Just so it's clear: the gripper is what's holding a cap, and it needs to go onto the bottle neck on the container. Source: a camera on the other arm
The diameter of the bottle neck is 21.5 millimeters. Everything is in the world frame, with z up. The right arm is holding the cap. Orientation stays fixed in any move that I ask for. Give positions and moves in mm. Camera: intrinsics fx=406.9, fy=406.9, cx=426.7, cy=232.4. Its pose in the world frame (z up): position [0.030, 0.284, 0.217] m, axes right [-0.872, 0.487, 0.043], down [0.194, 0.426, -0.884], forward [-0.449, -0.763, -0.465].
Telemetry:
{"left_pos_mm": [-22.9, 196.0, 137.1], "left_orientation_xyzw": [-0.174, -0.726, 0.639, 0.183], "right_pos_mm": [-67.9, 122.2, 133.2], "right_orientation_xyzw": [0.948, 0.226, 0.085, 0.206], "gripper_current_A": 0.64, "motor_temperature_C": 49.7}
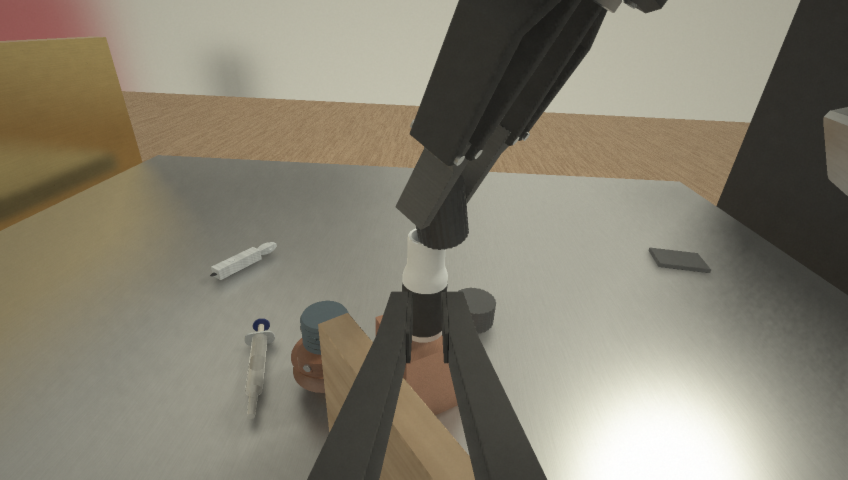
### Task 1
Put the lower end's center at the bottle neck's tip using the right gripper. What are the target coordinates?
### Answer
[-63.8, 112.7, 127.7]
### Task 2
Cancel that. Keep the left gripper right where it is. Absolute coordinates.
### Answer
[-22.9, 196.0, 137.1]
